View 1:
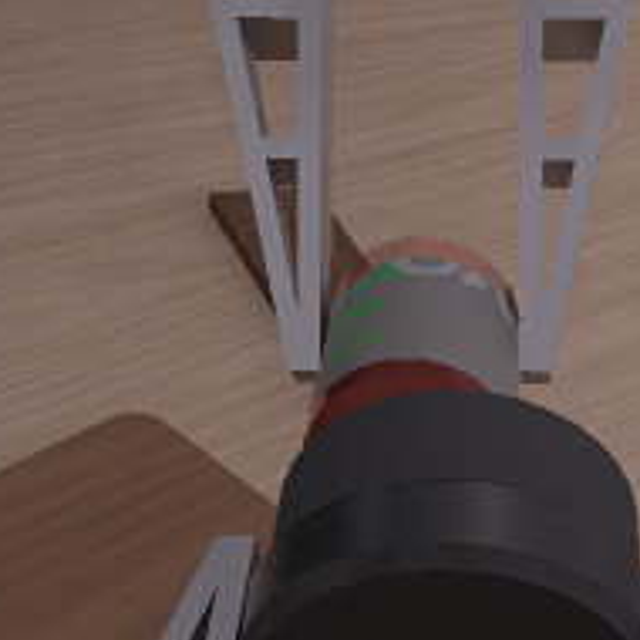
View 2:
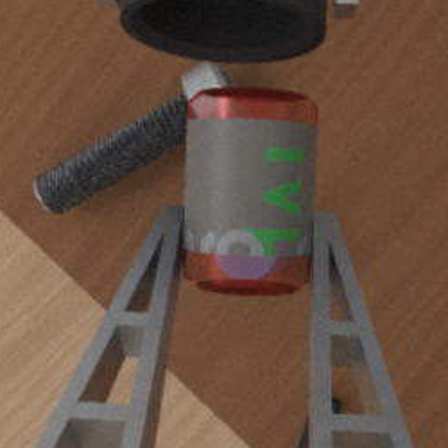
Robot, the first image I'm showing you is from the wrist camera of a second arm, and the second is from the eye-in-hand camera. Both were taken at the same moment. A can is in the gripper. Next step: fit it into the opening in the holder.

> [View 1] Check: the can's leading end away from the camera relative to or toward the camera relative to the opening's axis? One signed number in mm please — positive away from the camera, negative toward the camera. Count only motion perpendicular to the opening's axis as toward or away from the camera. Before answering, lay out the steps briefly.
View 1: leading end at (408, 480), opening at (458, 528)
View 2: leading end at (254, 95), opening at (223, 31)
Let g be the gap along the axis, d the offset away from view 1's camera, and s the offset to the right in view 1
s ≈ -6.0 mm
In view 1 it looks 5.5 mm out along the axis: 0.72 g - 0.69 d - 0.02 s = 5.5
In view 2 it looks 11.5 mm out along the axis: 0.94 g + 0.33 d + 0.06 s = 11.5
Solving: g = 11.2 mm, d = 3.9 mm
Final answer: +3.9
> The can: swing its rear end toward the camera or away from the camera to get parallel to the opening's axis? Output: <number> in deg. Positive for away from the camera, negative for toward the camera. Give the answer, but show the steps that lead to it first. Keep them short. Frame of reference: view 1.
Leading end at (408, 480)
30 mm back along its center line: (423, 349)
If it were straight, that would be at (421, 322)
The difference has a component of 25.1 px away from the camera
At about 6.02 px/mm, that's 25.1 / 6.02 = 4.2 mm
Its rear end leans asin(4.2 / 30) = 8° that way, so its leading end points toward the camera
Final answer: -8
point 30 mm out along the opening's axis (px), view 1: (466, 356)
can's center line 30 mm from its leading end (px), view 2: (247, 244)
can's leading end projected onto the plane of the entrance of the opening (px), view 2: (256, 39)
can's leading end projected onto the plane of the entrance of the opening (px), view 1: (403, 549)
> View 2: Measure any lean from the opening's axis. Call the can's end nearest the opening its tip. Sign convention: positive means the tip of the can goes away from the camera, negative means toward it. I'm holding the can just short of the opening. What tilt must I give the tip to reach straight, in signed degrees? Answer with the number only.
8
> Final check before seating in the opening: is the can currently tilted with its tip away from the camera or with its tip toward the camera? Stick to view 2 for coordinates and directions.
It is tilted with its tip 8° toward the camera.
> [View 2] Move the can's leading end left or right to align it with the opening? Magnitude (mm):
left, 6.6 mm
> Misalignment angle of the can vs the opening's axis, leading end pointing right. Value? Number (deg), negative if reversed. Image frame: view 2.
0
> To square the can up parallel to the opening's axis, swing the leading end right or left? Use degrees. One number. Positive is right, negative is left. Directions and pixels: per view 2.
0
